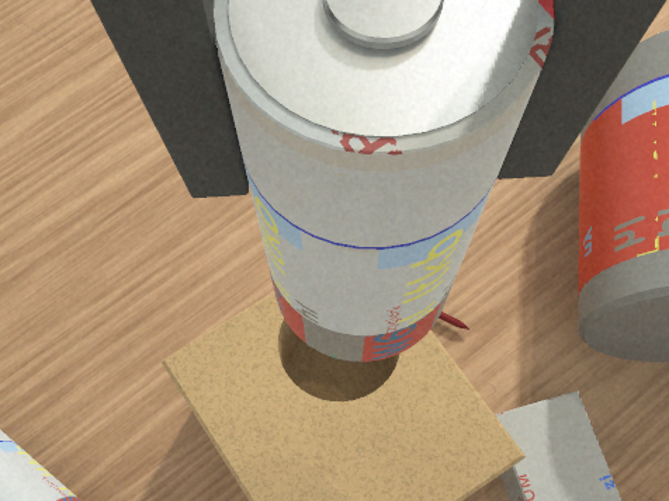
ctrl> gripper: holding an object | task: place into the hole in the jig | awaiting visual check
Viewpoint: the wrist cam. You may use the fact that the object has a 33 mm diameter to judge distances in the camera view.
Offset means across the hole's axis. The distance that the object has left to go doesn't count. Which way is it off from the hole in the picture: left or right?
Right
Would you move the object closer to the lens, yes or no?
No
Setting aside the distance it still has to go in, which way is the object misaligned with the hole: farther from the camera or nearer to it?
Nearer
